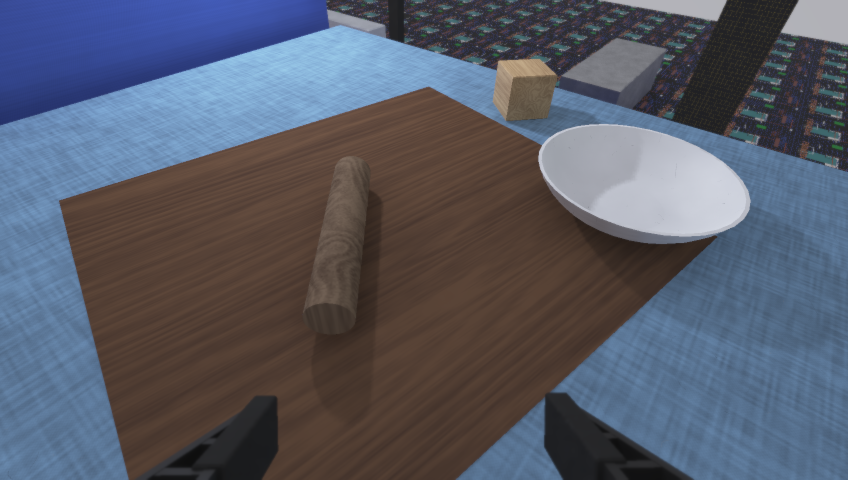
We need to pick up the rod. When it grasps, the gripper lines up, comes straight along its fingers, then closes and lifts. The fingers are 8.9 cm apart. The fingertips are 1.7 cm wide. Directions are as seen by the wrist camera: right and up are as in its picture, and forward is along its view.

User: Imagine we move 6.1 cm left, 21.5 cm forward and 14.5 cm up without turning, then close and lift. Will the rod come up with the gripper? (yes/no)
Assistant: no

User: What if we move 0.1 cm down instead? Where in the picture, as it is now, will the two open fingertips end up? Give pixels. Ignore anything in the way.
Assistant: (278, 427) and (544, 424)

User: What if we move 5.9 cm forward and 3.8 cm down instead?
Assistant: (322, 448) and (508, 445)
